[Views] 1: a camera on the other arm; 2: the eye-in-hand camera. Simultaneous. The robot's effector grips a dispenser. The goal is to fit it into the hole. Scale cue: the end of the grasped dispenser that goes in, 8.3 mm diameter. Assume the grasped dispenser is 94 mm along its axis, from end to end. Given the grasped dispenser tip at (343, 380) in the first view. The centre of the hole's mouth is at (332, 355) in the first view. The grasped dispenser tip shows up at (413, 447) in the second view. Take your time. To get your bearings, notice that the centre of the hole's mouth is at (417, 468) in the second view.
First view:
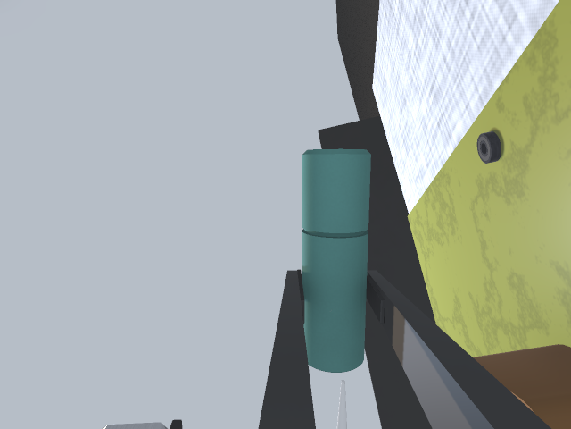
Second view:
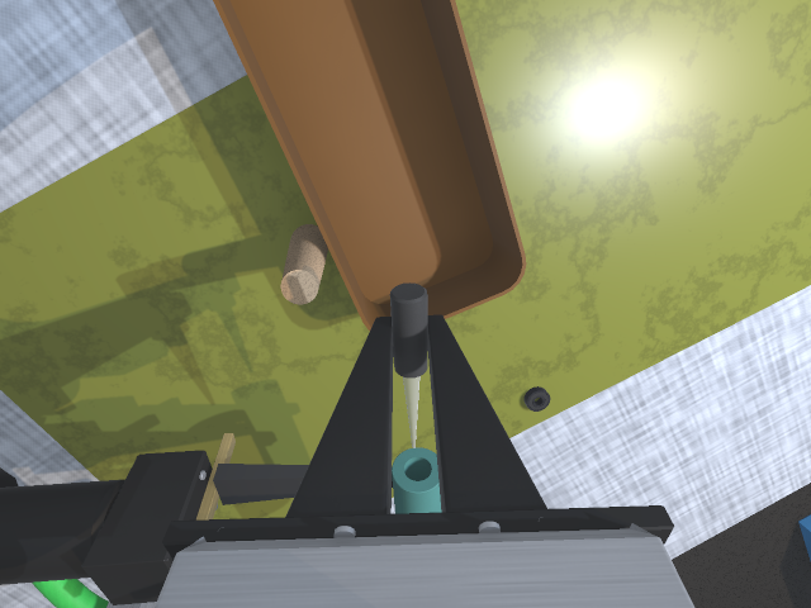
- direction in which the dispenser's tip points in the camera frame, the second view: [0.03, 0.83, 0.56]
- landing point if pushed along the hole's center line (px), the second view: (414, 461)
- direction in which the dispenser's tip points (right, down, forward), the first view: [0.00, -0.99, -0.15]
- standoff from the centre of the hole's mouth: 11.2 mm
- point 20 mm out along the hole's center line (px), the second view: (417, 443)
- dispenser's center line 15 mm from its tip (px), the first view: (342, 412)
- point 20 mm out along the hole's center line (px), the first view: (331, 397)
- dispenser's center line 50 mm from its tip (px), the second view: (411, 374)
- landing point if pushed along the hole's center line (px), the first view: (343, 356)
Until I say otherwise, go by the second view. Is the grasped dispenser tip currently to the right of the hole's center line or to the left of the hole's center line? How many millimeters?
left, 1.7 mm
